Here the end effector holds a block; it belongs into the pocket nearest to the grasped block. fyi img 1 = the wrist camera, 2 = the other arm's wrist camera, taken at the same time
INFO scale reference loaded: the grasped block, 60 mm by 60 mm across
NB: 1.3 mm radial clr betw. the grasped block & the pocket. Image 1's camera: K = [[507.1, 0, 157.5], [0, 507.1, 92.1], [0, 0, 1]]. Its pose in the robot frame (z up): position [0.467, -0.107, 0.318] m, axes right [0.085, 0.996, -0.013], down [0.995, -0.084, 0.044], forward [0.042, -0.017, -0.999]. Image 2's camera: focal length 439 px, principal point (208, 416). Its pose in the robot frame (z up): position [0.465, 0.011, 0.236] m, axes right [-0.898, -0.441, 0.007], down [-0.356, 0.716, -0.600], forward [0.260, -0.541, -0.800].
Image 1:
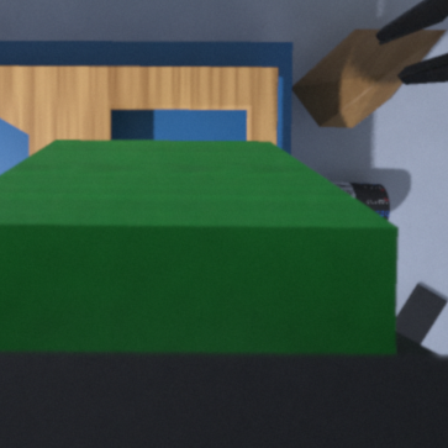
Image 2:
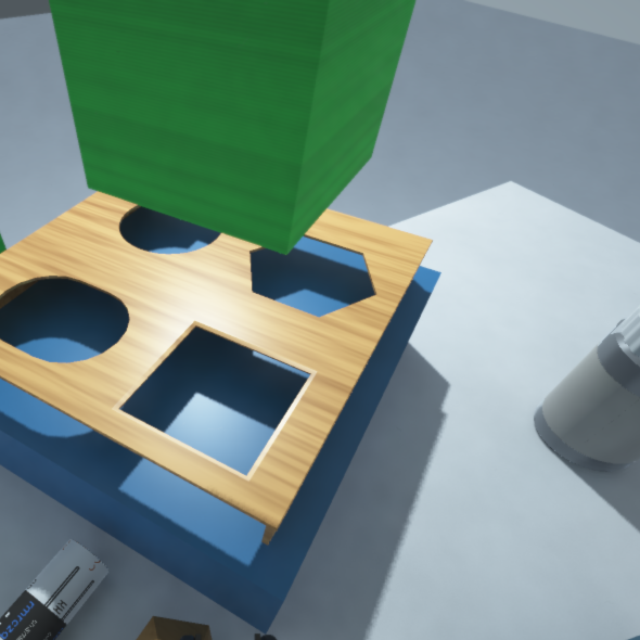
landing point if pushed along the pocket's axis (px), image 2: (225, 379)
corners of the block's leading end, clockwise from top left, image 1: (55, 139), (269, 141), (266, 350), (56, 348)
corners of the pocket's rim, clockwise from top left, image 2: (196, 324), (311, 372), (246, 475), (117, 407)
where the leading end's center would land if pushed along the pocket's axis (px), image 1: (162, 178)
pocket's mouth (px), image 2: (218, 389)
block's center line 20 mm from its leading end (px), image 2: (241, 89)
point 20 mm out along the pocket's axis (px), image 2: (219, 357)
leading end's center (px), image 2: (236, 172)
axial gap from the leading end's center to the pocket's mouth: 89.3 mm
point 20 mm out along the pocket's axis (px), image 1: (179, 187)
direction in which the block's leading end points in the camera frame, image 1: [0.01, -0.04, 1.00]
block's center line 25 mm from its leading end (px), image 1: (161, 282)
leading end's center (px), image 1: (161, 245)
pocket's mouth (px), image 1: (178, 177)
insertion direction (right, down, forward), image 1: [0.01, -0.04, 1.00]
